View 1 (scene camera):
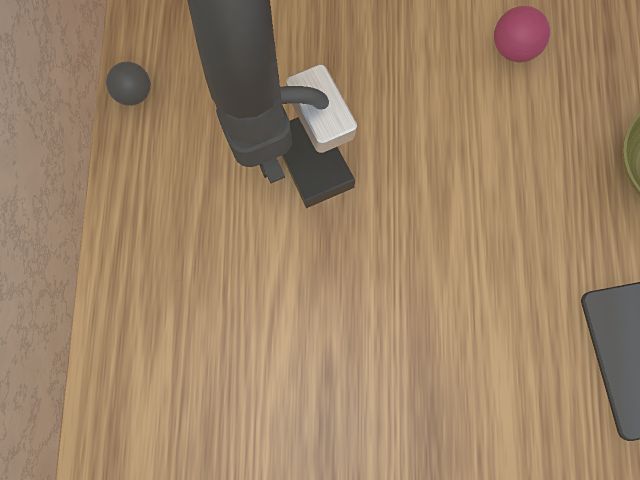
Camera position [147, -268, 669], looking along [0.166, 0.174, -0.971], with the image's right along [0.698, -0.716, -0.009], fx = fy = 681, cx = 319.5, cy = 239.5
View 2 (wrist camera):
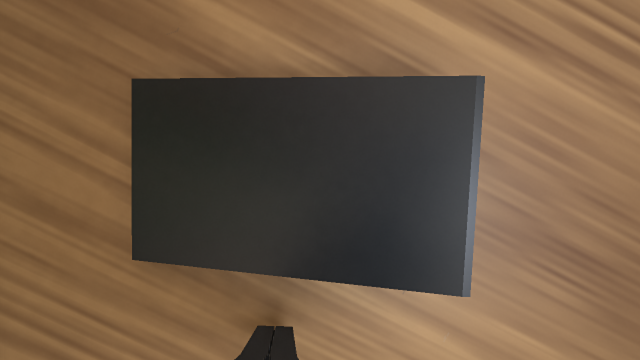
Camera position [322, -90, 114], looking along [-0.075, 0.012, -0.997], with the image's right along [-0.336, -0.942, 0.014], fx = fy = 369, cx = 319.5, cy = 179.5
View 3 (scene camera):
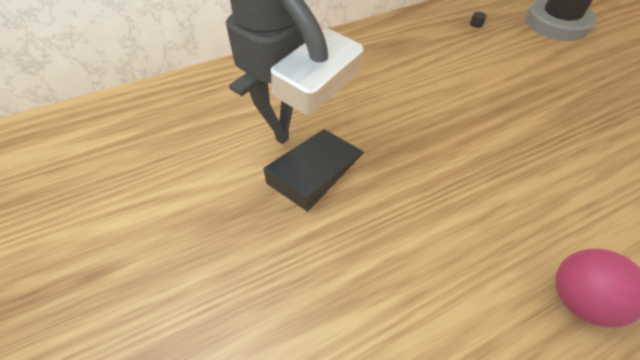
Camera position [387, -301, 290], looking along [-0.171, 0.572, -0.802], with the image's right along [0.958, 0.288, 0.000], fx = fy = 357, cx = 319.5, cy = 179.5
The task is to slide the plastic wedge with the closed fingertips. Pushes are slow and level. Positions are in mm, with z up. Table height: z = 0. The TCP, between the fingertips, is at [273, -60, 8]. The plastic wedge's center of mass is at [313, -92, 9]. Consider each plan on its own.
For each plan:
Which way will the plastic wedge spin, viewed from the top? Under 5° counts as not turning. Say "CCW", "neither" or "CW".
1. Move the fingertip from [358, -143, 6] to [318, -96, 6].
neither
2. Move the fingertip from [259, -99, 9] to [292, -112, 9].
CCW
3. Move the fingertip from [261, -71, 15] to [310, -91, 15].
neither
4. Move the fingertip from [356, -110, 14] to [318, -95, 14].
neither
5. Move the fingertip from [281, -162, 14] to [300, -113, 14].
neither
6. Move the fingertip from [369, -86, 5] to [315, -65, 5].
CCW
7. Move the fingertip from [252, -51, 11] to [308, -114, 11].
CCW
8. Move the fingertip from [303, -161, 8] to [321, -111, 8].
CCW
